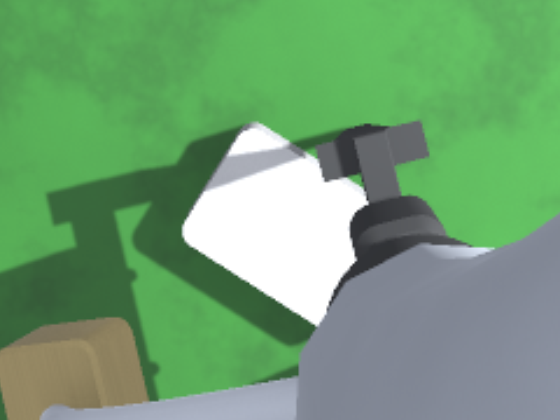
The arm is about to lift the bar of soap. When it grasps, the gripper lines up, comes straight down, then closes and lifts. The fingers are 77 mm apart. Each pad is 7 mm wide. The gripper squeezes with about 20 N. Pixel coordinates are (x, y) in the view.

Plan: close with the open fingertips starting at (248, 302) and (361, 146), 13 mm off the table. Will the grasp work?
Yes.
